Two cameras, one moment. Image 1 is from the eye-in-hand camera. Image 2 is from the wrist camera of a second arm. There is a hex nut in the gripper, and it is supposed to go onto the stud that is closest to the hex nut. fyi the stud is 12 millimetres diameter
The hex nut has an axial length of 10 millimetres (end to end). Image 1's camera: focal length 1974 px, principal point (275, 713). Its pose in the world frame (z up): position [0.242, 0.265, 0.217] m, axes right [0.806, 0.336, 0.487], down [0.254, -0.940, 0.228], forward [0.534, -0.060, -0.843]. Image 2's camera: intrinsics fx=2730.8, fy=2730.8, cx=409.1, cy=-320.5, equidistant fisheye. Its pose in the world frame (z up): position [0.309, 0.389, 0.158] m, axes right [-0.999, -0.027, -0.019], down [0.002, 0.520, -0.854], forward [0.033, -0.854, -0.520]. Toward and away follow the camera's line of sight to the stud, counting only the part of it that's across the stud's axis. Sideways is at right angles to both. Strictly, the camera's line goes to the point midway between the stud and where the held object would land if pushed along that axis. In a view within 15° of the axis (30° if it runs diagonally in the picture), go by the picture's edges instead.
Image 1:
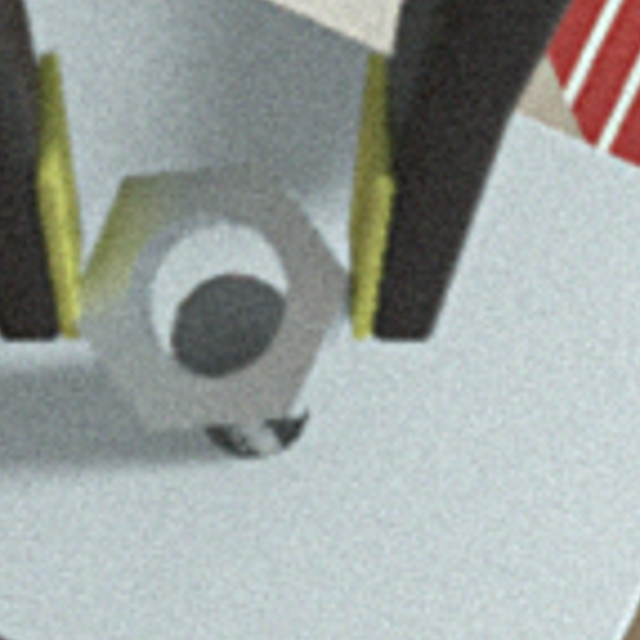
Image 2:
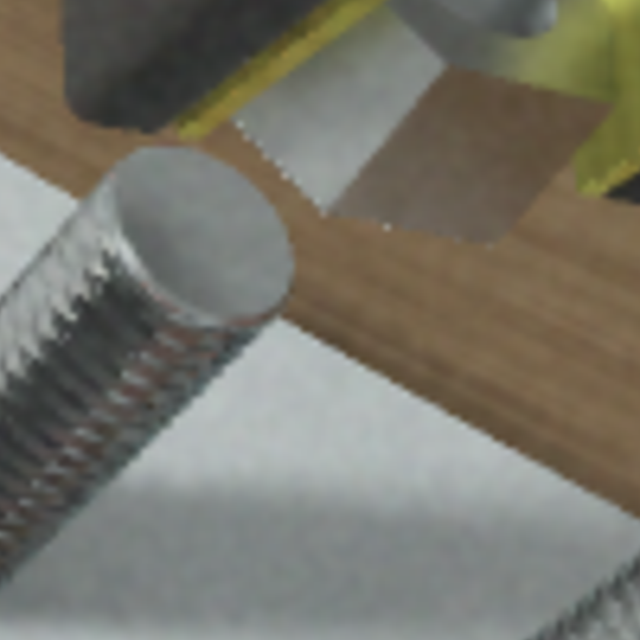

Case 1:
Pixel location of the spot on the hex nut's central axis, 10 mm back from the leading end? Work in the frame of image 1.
(207, 297)

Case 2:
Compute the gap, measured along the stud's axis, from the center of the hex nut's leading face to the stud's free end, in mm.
13

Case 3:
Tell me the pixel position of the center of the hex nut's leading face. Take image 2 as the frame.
(336, 93)

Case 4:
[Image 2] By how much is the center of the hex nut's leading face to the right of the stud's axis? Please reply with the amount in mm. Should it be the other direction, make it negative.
0

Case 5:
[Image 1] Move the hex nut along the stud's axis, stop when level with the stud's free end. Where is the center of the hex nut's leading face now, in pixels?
(234, 336)

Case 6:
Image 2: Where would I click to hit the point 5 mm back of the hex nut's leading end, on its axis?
(392, 23)

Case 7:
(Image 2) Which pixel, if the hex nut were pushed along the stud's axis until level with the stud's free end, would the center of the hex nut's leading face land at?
(207, 233)

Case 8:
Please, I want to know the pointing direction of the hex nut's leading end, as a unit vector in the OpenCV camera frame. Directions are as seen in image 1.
[0.11, -0.15, 0.98]

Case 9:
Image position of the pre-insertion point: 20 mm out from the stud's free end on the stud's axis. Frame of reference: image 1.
(220, 284)

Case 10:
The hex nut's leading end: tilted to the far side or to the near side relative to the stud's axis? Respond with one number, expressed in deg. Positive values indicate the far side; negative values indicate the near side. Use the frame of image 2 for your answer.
-10.2

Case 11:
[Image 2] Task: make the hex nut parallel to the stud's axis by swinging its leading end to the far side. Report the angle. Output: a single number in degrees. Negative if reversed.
10.2

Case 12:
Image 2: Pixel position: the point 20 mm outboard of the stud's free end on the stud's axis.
(415, 3)

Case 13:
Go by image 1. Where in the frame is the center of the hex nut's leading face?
(225, 303)

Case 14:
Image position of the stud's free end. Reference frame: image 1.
(235, 337)

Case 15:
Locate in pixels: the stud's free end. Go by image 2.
(205, 230)

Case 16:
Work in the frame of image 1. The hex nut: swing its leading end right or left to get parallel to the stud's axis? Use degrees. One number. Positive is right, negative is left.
-4.4

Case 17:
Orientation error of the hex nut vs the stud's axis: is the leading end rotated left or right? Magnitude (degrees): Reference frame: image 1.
4.4 degrees right
